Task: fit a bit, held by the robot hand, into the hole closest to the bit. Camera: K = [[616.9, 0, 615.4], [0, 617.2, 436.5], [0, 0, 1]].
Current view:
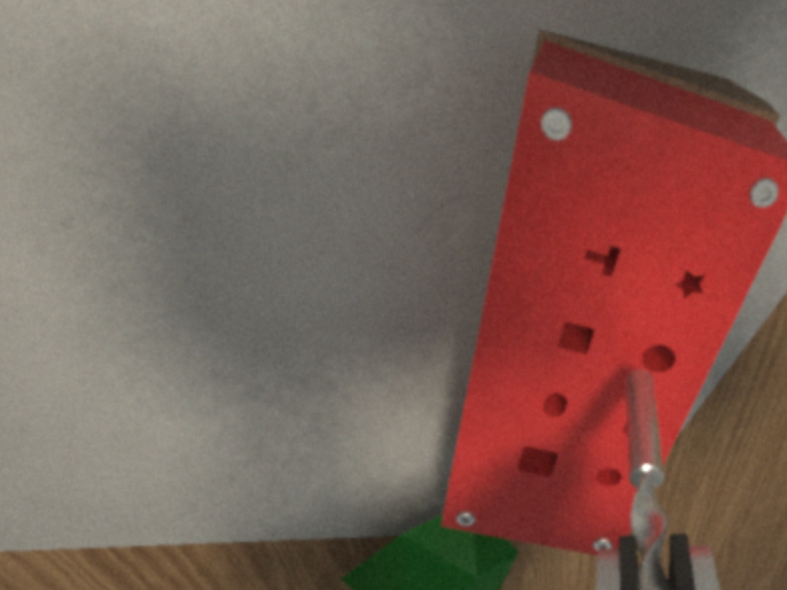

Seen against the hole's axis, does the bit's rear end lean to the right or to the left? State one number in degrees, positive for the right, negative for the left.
0
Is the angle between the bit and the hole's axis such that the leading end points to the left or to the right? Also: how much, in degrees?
0°
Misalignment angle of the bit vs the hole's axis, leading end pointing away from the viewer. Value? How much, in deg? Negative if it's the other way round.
0
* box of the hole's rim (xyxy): [642, 345, 675, 373]
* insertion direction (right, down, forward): [-0.01, -0.65, 0.76]
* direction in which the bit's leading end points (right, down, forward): [-0.01, -0.65, 0.76]
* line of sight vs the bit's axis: 35°
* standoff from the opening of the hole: 6.1 mm
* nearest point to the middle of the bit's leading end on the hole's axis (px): (660, 377)
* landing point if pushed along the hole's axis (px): (637, 362)
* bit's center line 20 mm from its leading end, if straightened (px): (644, 448)
